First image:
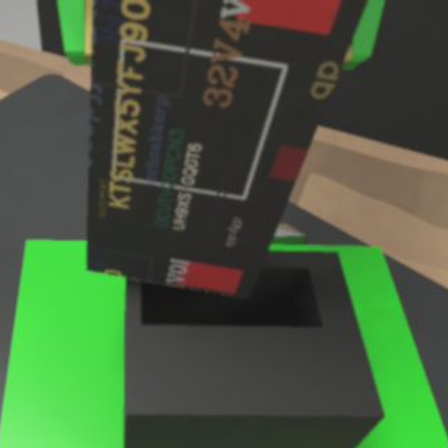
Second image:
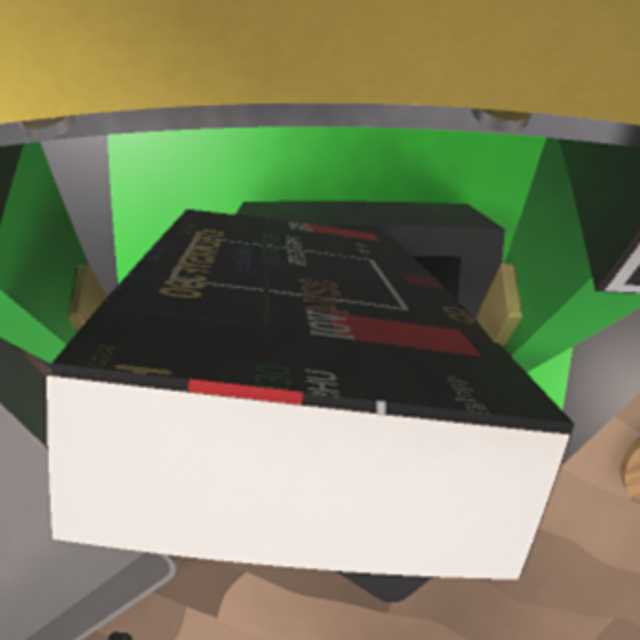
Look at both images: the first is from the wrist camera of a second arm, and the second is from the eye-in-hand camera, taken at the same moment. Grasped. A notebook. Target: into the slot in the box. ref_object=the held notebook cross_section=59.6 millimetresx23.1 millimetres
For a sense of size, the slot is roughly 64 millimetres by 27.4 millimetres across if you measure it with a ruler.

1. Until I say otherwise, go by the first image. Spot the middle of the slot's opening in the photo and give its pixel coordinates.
[228, 295]
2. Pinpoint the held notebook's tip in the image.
[170, 263]
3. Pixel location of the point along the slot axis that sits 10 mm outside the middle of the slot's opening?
[233, 277]
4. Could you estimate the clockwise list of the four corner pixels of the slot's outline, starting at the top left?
[140, 265], [308, 268], [323, 327], [141, 325]
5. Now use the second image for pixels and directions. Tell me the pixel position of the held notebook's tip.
[284, 259]
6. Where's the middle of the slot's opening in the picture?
[354, 299]
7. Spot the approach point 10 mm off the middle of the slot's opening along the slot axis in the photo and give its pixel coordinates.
[356, 309]
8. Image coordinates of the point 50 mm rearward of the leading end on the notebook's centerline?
[289, 305]
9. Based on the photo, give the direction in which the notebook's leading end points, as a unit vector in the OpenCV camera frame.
[-0.07, -0.39, 0.92]
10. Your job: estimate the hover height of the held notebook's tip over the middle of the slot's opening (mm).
2.0 mm
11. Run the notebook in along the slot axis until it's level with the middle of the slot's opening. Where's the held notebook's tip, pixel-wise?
[284, 257]
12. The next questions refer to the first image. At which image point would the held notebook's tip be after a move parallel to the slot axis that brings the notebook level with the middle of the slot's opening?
[169, 267]
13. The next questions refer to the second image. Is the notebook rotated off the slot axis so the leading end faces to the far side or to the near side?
far side
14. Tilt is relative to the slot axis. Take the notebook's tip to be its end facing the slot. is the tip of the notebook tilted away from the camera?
yes
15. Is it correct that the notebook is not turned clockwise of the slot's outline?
No
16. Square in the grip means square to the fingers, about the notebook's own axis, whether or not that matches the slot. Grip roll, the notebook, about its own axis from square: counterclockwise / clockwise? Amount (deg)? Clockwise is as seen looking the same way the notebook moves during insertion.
clockwise, 9°
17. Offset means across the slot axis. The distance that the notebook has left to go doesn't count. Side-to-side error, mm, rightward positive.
-19.9 mm
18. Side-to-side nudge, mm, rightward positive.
19.9 mm
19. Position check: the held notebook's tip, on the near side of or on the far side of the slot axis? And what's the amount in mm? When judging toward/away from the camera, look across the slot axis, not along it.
near side, 14.5 mm
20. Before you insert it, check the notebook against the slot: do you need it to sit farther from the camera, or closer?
Farther
